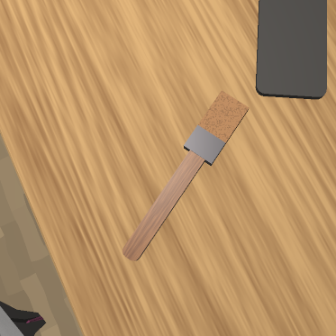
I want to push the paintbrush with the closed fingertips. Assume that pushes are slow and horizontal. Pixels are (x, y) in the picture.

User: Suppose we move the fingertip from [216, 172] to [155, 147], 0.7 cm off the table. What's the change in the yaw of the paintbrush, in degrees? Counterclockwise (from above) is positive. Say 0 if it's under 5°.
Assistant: 26
